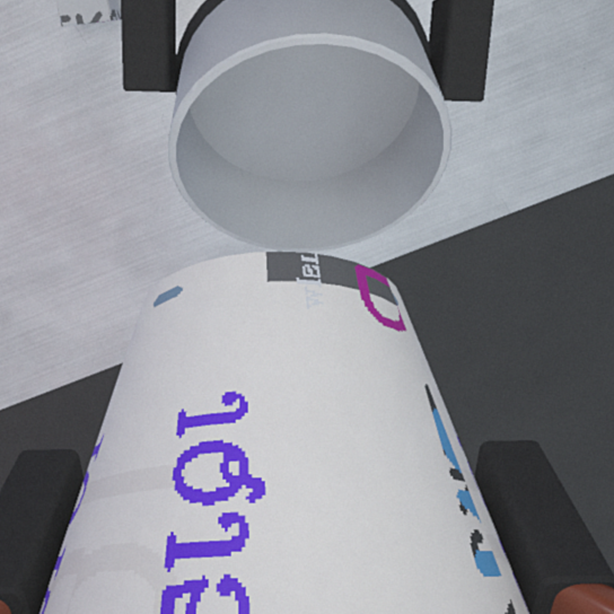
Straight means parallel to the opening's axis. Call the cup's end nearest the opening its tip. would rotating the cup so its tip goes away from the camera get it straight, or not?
yes
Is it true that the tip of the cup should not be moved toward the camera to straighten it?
Yes
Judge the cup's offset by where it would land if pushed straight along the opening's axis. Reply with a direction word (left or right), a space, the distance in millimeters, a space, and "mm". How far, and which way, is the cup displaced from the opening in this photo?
left 8.3 mm
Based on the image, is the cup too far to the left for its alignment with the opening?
Yes
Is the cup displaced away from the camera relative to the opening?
Yes
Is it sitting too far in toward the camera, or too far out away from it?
Too far out away from it
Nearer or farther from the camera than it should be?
farther
